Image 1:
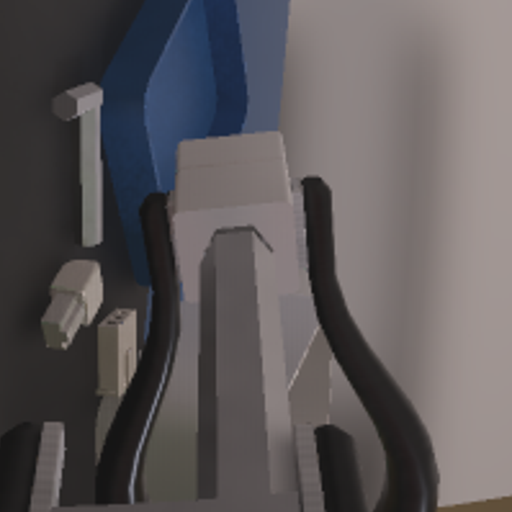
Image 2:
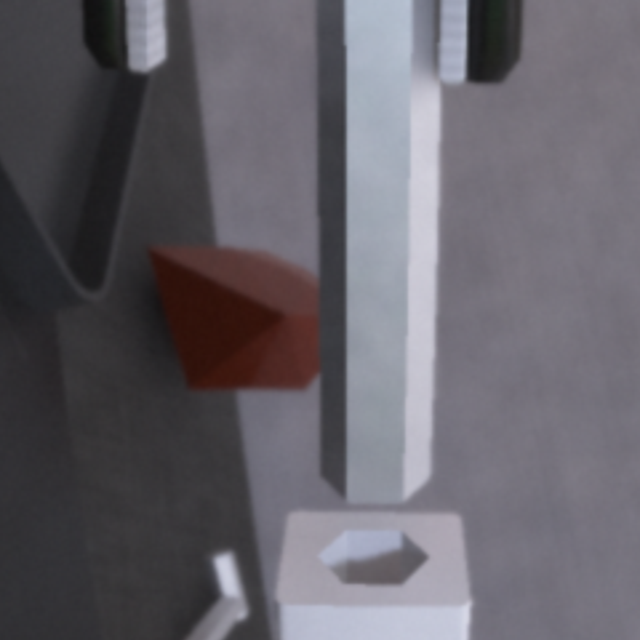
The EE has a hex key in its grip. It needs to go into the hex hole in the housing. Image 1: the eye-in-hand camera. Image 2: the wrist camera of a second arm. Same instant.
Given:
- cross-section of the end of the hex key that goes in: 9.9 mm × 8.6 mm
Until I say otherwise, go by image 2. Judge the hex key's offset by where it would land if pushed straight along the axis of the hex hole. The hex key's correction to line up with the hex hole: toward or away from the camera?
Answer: Toward
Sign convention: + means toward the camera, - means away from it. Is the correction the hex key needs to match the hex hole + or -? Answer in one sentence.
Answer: The correction is +.
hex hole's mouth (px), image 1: x=237, y=253
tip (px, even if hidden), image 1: x=236, y=257
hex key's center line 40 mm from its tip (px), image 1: x=245, y=461
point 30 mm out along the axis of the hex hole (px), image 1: x=243, y=387
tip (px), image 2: x=375, y=482
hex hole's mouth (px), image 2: x=373, y=556
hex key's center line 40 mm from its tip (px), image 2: x=378, y=38
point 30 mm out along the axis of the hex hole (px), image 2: x=377, y=243
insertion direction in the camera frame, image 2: [0.00, 0.97, 0.24]
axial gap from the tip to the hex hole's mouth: 6.0 mm
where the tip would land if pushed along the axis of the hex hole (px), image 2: x=374, y=537
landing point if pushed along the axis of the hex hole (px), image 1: x=235, y=234
